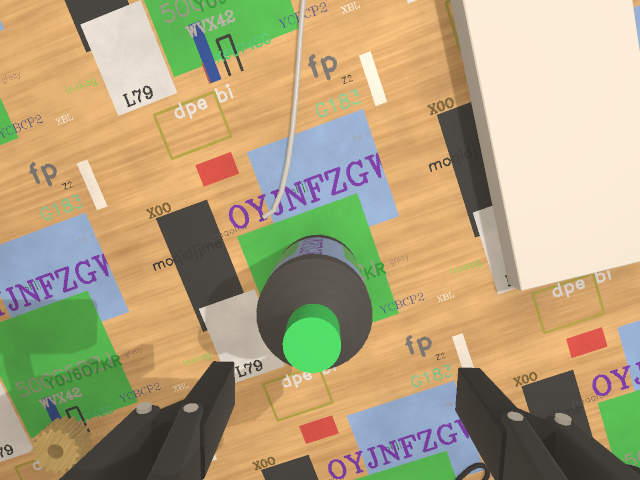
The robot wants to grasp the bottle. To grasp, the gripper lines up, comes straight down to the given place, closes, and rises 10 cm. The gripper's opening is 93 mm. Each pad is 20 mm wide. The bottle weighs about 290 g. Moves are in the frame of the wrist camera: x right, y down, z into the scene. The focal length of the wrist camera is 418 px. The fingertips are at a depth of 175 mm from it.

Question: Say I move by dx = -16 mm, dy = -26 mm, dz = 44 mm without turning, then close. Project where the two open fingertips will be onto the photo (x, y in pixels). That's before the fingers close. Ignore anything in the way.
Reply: (220, 305) and (397, 310)

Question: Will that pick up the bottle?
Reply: Yes
